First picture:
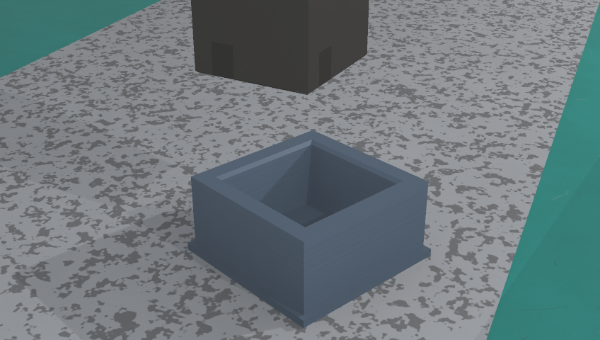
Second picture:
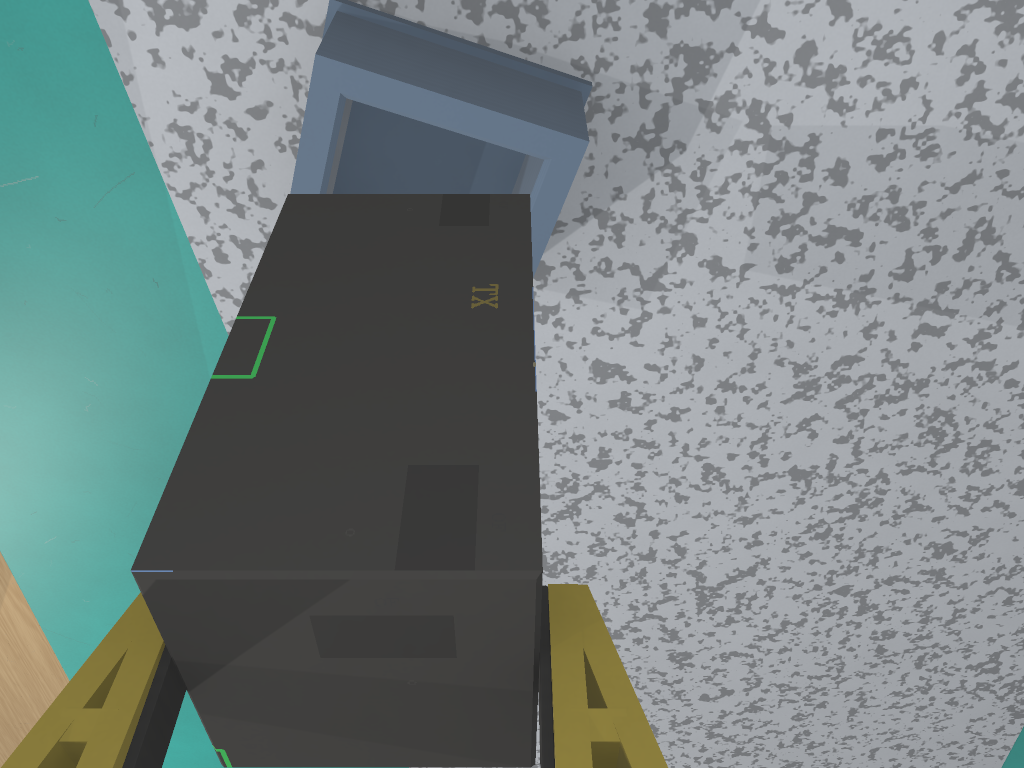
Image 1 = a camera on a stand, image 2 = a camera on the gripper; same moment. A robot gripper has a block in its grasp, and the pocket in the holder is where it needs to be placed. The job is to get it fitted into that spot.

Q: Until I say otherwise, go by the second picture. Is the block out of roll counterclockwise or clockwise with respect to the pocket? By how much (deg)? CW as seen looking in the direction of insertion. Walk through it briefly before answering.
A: Across its tip, its midline runs from (311, 292) to (525, 292)
Matched to the pocket, that would run from (311, 263) to (519, 319)
So it's rolled about 18° counterclockwise
=> counterclockwise, 18 deg
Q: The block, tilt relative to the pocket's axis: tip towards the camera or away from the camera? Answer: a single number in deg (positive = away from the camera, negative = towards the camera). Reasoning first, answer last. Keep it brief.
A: Tip at (418, 292)
50 mm back along its center line: (386, 505)
If it were straight, that would be at (386, 505)
The difference has a component of 0.0 px away from the camera
At about 4.99 px/mm, that's 0.0 / 4.99 = 0.0 mm
Its tail end leans asin(0.0 / 50) = 0° that way
=> 0
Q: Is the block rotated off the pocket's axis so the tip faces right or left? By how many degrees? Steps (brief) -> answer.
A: Tip at (418, 292)
50 mm back along its center line: (386, 505)
If it were straight, that would be at (386, 505)
The difference has a component of 0.0 px right
At about 7.58 px/mm, that's 0.0 / 7.58 = 0.0 mm
Its tail end leans asin(0.0 / 50) = 0° that way
=> 0 deg
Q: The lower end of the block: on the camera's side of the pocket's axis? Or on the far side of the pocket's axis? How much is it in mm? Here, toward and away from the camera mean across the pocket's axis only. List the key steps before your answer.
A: The second picture: tip at (418, 292), pocket at (421, 219)
The first picture: tip at (283, 64), pocket at (308, 179)
Let g be the gap along the axis, d the offset away from the second picture's camera, and s the offset to the right in the second picture
s ≈ 1.5 mm
In the second picture it looks 12.7 mm out along the axis: 0.5 g + 0.87 d - 0.01 s = 12.7
In the first picture it looks 35.9 mm out along the axis: 0.89 g + 0.36 d + 0.3 s = 35.9
Solving: g = 44.2 mm, d = -10.8 mm
=> camera's side, 10.8 mm
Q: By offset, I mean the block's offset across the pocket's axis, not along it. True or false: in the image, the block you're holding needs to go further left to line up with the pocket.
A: True
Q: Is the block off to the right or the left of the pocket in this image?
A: The right
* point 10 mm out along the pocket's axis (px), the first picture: (309, 152)
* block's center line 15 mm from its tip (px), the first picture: (282, 17)
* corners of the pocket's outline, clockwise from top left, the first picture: (221, 177), (311, 141), (397, 180), (305, 224)
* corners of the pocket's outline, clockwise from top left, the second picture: (345, 100), (544, 162), (484, 317), (309, 270)
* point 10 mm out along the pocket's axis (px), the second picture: (417, 242)
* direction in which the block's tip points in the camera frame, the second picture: [0.00, -0.65, 0.76]
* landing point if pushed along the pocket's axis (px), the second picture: (435, 176)
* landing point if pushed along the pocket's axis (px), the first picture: (284, 189)
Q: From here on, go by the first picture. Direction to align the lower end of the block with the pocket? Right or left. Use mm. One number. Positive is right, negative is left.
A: +8.3
